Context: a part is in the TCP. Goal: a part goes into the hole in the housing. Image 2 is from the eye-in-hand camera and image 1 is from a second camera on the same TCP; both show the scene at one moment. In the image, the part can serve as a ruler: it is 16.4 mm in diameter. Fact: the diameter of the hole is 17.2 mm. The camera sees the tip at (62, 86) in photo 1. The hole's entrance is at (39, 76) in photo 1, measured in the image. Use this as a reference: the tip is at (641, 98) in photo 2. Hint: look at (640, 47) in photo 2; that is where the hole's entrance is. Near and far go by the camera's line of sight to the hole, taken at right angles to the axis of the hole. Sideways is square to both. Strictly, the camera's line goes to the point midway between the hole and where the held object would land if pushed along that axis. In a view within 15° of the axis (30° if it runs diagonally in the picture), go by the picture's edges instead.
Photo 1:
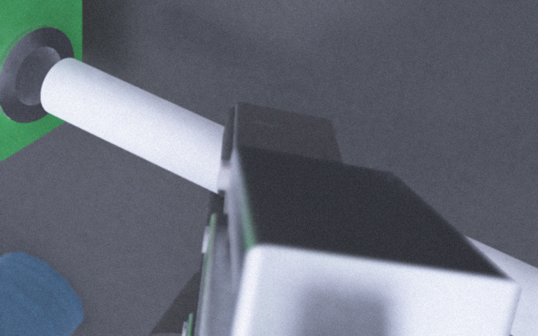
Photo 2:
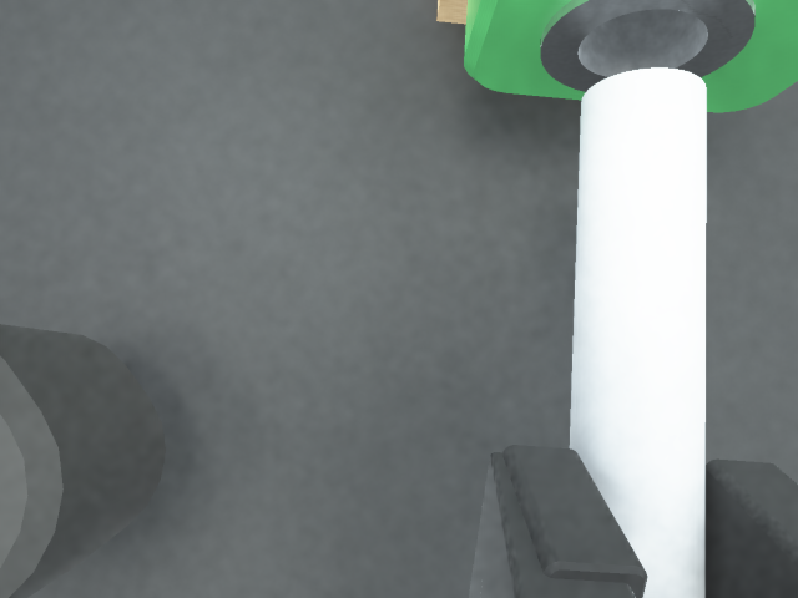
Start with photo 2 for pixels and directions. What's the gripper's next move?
It's lined up and straight, so guide it straight in.
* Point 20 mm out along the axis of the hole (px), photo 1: (100, 104)
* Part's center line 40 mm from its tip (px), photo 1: (189, 145)
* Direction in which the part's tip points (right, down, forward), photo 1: [-0.90, -0.41, 0.16]
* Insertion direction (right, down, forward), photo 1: [-0.90, -0.41, 0.16]
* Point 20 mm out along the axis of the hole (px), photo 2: (637, 180)
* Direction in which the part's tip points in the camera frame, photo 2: [0.07, -0.99, 0.13]
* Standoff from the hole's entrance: 8 mm
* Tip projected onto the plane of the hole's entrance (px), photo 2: (642, 47)
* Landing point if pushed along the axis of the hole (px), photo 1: (39, 75)

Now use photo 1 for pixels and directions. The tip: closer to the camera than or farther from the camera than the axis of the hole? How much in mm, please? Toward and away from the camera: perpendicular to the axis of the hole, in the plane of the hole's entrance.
0 mm
